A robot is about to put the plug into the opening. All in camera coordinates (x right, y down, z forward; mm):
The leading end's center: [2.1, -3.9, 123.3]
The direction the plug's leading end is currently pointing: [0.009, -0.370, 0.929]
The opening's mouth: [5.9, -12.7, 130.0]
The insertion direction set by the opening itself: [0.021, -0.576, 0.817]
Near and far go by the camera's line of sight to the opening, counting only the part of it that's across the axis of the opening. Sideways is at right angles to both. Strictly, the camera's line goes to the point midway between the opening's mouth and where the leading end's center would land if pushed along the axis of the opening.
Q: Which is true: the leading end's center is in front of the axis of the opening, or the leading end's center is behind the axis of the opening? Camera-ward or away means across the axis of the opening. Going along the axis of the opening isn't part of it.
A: behind
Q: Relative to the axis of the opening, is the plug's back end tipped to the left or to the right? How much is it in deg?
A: right, 1°
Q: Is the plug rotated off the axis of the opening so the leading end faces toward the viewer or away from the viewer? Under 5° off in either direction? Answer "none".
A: away
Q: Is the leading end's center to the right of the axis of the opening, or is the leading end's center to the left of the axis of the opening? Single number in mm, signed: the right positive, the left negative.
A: -4
